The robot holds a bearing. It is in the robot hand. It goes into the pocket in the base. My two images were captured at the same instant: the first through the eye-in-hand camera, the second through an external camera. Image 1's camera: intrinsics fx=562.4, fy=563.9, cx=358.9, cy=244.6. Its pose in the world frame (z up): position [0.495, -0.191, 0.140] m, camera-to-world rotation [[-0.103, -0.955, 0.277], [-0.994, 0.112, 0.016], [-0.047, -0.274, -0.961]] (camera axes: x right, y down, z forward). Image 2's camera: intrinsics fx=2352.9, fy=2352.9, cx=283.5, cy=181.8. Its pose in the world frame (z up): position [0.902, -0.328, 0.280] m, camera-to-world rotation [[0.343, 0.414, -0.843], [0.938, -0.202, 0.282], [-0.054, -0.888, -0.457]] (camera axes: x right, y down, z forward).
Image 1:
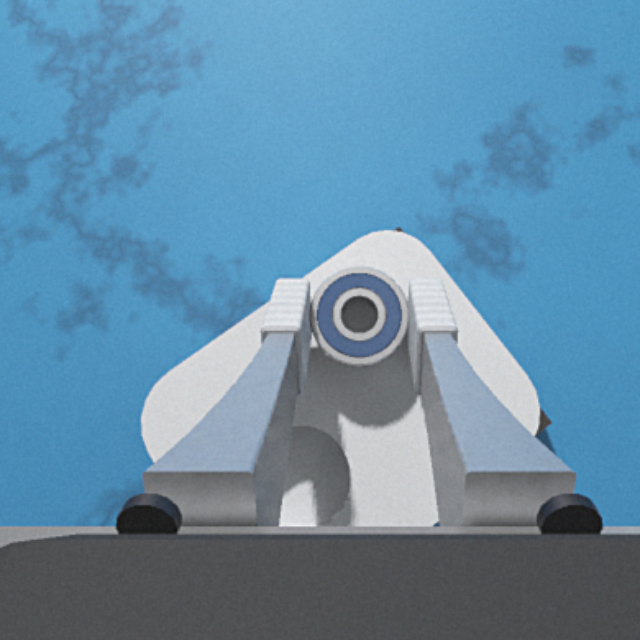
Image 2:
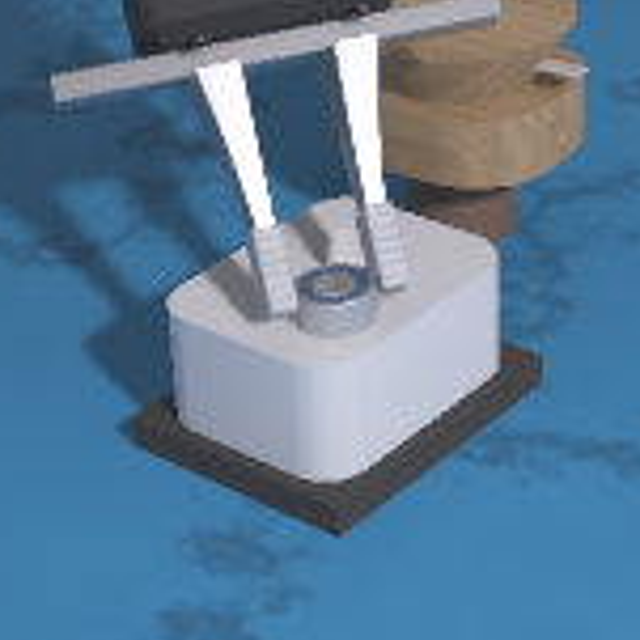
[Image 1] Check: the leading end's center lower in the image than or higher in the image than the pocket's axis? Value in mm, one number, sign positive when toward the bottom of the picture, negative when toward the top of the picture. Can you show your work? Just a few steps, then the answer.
Leading end at (359, 320), pocket at (300, 478)
Gap along the axis ≈ 0.6 mm
Pushed straight in, it lands at (359, 321)
Its miss has a component of 157.5 px toward the top of the picture
Scale that way ≈ 5.72 px/mm
Offset = 157.5 / 5.72 = 27.5 mm
So: -27.5

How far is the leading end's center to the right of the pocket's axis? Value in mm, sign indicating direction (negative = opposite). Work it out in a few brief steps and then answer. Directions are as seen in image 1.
Leading end at (359, 320), pocket at (300, 478)
Gap along the axis ≈ 0.6 mm
Pushed straight in, it lands at (359, 321)
Its miss has a component of 56.9 px to the right
Scale that way ≈ 5.49 px/mm
Offset = 56.9 / 5.49 = 10.4 mm
So: 10.4
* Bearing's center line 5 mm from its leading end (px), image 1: (359, 316)
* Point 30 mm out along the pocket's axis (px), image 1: (264, 508)
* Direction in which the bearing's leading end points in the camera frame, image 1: [0.00, 0.27, 0.96]
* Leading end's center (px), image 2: (336, 315)
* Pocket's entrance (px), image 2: (349, 248)
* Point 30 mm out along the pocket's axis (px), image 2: (343, 122)
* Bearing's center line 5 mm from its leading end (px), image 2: (334, 294)
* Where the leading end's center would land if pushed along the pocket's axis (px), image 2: (336, 317)
